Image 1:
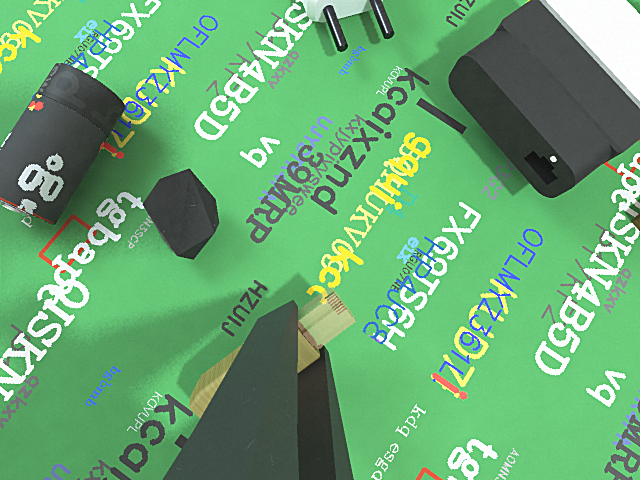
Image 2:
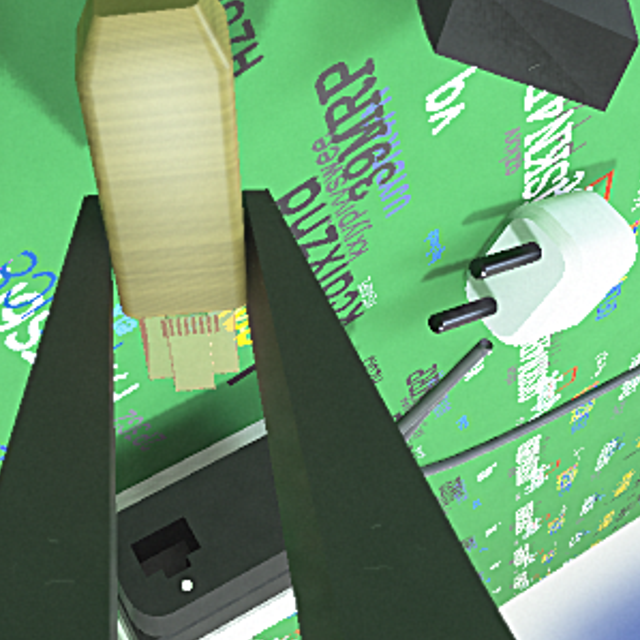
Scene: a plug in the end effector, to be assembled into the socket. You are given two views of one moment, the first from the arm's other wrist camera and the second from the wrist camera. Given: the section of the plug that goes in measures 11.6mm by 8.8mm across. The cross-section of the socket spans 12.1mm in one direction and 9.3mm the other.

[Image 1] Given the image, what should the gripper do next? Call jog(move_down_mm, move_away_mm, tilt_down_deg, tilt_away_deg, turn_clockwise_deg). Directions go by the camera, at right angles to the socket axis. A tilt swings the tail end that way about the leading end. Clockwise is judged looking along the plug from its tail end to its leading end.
jog(4.4, 2.4, 1, -11, -25)
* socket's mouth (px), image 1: (540, 168)
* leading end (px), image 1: (343, 303)
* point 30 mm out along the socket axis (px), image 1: (474, 219)
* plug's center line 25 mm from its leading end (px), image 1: (278, 351)
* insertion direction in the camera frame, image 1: [0.79, -0.59, 0.16]
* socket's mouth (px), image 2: (165, 546)
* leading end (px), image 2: (193, 356)
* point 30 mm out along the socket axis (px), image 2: (162, 492)
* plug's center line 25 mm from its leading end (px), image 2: (175, 222)
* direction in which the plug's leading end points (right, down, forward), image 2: [0.11, 0.71, 0.70]
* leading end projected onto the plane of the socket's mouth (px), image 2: (190, 546)
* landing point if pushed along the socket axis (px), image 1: (535, 155)
